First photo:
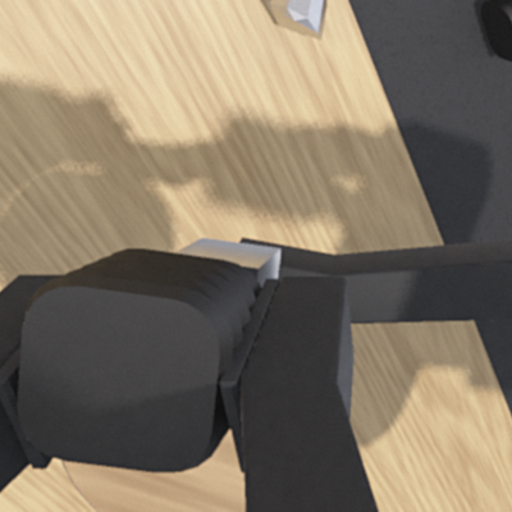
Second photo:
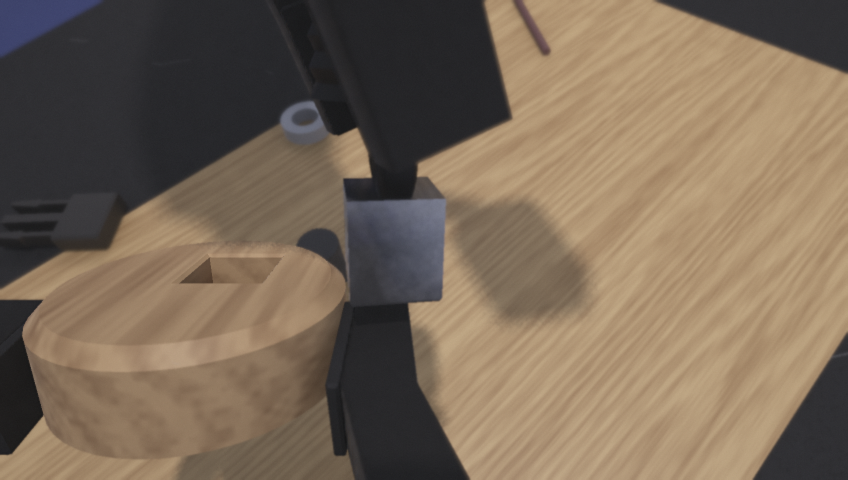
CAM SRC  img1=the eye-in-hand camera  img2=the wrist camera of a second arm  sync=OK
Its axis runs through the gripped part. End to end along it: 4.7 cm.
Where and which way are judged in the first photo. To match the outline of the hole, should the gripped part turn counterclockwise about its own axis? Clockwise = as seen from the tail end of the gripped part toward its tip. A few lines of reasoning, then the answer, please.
Across its tip, its midline runs from (202, 275) to (275, 285)
Matched to the hole, that would run from (203, 268) to (274, 291)
So it's rolled about 11° counterclockwise
=> No
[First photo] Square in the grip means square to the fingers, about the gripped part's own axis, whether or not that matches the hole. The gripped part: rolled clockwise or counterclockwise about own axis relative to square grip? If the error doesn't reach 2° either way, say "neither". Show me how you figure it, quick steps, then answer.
Across its tip, its midline runs from (202, 275) to (275, 285)
Square in the fingers, that would run from (201, 280) to (275, 280)
So it's rolled about 8° clockwise
=> Clockwise
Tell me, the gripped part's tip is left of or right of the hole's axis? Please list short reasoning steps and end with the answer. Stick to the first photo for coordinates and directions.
Tip at (238, 280), hole at (145, 406)
Gap along the axis ≈ 0.6 mm
Pushed straight in, it lands at (239, 279)
Its miss has a component of 101.2 px right
Scale that way ≈ 5.35 px/mm
Offset = 101.2 / 5.35 = 18.9 mm
=> Right
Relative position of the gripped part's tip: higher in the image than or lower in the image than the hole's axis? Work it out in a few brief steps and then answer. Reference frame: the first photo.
Tip at (238, 280), hole at (145, 406)
Gap along the axis ≈ 0.6 mm
Pushed straight in, it lands at (239, 279)
Its miss has a component of 128.5 px up in the image
Scale that way ≈ 5.21 px/mm
Offset = 128.5 / 5.21 = 24.7 mm
=> Higher
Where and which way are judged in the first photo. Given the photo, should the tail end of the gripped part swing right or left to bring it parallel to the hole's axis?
Left
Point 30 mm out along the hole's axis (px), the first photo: (48, 496)
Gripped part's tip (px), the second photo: (391, 285)
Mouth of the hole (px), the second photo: (232, 267)
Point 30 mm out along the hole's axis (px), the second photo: (211, 96)
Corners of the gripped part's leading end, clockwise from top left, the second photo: (348, 271), (423, 267), (439, 301), (352, 306)
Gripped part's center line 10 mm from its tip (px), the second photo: (391, 227)
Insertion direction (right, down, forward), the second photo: [0.00, 0.95, 0.32]
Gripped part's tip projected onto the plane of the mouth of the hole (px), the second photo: (391, 288)
